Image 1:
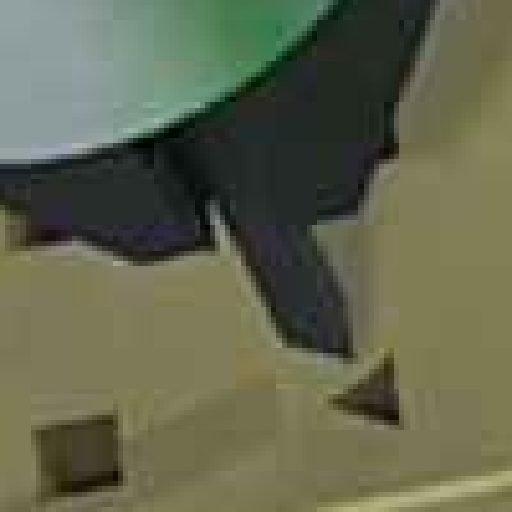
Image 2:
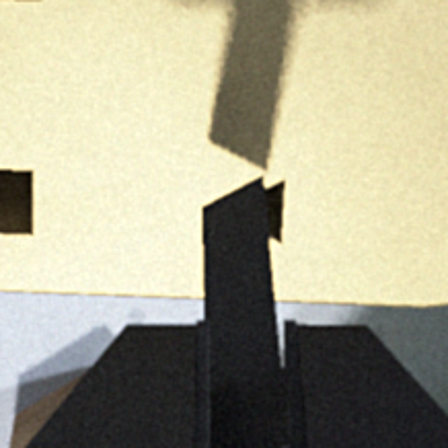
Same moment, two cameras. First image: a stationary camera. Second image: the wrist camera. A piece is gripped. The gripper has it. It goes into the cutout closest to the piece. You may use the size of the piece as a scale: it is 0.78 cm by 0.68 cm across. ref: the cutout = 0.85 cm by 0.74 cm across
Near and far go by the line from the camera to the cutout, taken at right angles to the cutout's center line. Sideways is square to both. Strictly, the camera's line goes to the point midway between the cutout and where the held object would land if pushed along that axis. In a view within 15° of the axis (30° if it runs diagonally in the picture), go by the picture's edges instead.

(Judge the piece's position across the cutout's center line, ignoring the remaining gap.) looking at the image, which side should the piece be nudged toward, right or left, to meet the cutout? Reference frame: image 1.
right
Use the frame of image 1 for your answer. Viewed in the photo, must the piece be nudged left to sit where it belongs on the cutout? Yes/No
No
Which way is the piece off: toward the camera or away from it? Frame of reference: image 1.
Away from the camera, 5 mm.
